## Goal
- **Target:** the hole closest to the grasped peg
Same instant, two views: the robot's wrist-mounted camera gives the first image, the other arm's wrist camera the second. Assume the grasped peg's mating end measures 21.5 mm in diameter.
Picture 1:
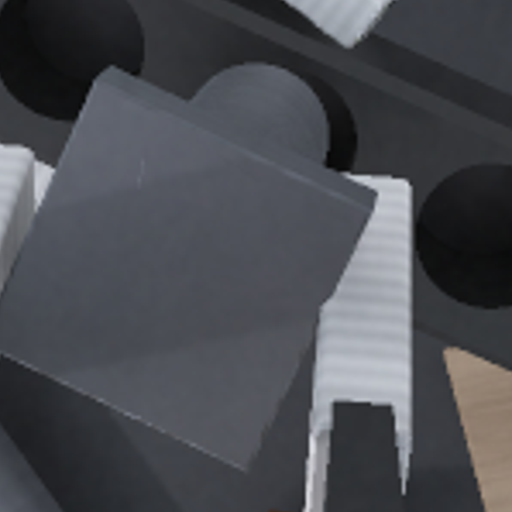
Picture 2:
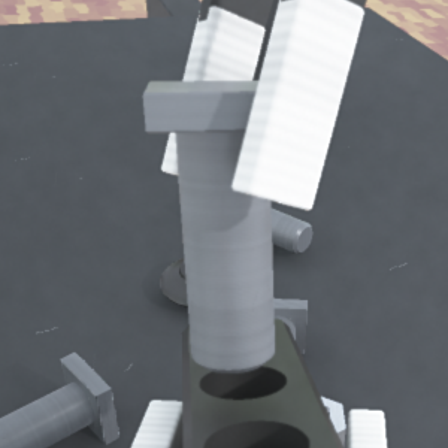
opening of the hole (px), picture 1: [280, 142]
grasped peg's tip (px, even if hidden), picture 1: [258, 131]
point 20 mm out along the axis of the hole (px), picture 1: [272, 182]
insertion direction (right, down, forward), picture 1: [0.03, -0.16, 0.99]
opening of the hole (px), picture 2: [243, 381]
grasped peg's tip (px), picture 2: [234, 358]
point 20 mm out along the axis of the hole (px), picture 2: [241, 310]
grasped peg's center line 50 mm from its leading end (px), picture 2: [224, 166]
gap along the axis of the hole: 0.9 cm
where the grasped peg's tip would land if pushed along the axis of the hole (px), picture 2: [235, 388]
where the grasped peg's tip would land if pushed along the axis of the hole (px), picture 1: [262, 116]

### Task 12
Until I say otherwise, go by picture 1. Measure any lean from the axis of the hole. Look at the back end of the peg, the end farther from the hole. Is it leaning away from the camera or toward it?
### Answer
Toward it

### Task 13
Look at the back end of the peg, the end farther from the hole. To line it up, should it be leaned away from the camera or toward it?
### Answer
Away

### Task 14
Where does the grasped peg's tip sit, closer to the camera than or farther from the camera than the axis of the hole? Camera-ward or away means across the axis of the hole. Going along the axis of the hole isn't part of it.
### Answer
closer
